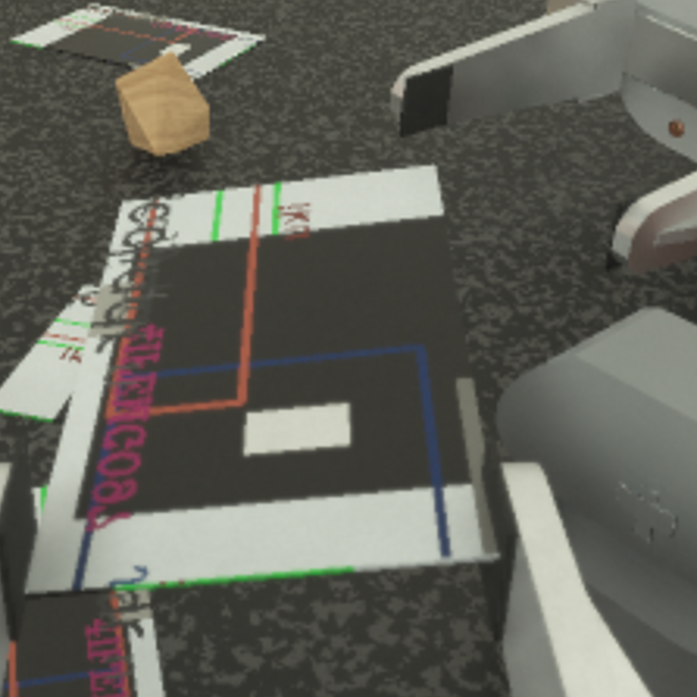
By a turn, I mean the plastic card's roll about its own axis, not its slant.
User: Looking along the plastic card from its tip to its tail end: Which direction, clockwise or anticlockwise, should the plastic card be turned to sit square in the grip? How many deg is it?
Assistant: Anticlockwise, 9°
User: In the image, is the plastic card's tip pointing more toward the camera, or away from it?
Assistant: Away
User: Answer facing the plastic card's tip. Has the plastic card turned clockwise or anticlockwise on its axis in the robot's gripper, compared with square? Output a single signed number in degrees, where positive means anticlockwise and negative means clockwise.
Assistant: -9
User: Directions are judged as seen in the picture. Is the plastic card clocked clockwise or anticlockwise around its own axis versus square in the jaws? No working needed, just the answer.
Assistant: Anticlockwise
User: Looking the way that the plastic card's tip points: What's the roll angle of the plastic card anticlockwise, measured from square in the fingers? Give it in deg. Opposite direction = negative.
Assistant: 9
